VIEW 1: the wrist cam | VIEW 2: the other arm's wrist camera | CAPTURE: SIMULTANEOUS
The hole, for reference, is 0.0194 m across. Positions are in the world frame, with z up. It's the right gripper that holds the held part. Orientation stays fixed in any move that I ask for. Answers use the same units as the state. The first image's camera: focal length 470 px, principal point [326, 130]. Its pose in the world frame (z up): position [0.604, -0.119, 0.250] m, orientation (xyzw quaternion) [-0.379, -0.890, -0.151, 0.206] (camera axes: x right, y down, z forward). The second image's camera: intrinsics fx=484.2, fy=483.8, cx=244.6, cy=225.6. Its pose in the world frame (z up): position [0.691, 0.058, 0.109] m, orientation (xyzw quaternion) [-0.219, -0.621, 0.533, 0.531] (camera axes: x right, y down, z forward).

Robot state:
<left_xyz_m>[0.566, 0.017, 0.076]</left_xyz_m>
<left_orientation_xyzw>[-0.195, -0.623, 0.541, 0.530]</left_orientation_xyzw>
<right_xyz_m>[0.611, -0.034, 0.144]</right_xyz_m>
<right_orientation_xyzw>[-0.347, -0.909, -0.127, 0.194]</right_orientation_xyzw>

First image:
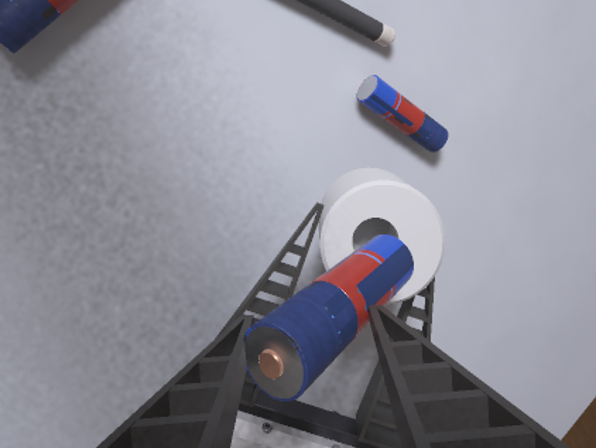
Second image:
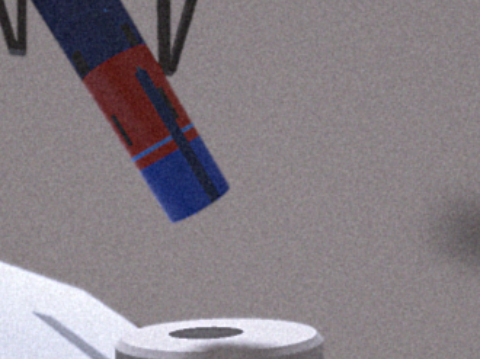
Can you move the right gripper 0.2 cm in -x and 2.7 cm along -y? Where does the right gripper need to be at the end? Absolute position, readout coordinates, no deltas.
[0.609, -0.061, 0.144]
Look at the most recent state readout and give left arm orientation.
[-0.195, -0.623, 0.541, 0.530]
